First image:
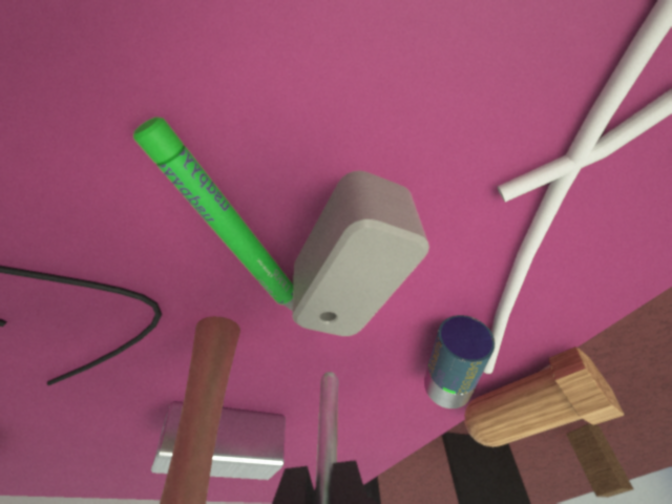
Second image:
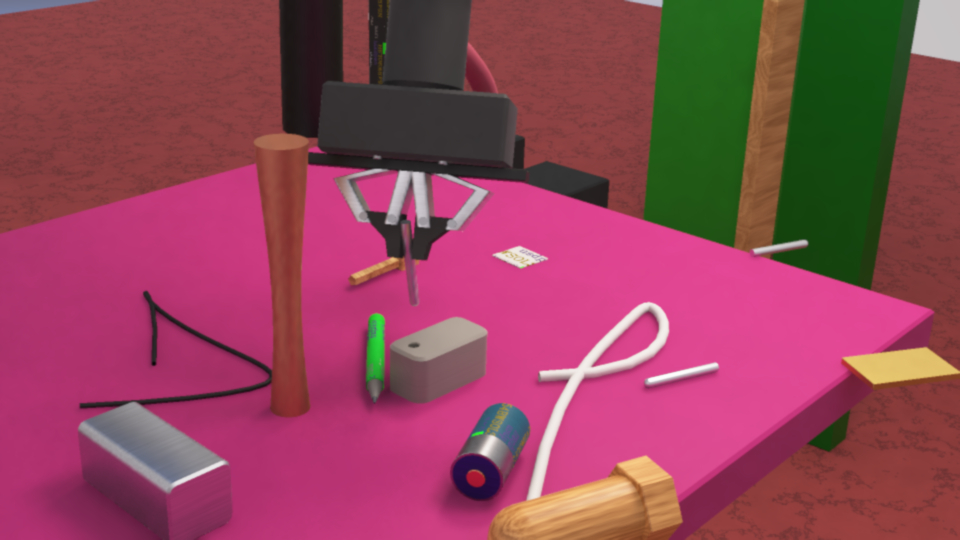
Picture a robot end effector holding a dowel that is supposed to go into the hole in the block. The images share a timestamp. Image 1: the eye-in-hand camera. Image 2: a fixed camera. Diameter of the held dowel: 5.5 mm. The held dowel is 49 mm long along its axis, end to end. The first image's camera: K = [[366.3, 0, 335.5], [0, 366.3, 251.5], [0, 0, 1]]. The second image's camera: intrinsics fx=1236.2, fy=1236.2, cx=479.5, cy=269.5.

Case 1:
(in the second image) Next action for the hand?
Swing the dowel's rear end 6° right and 3° to the far side, pivoting on its tip. Shift the dowel 2.2 mm to the near side. Then push it straight in.
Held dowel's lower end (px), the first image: (329, 372)
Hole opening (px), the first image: (328, 317)
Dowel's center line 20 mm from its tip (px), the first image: (327, 443)
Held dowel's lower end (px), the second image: (414, 305)
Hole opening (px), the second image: (413, 344)
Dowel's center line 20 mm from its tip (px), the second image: (411, 272)
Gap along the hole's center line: 22.2 mm
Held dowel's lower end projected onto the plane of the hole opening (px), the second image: (414, 342)
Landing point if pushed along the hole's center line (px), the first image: (326, 314)
